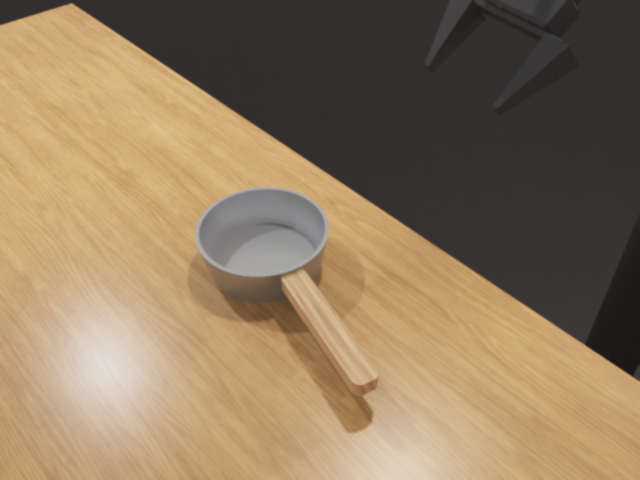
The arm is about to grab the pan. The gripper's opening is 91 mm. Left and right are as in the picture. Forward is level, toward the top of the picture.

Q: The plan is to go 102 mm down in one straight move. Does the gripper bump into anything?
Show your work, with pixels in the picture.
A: Path of the gripper's tip: [460, 88] to [448, 172]
Height above the table: 111 mm to 10 mm
Nothing is in the way.
Answer: No.
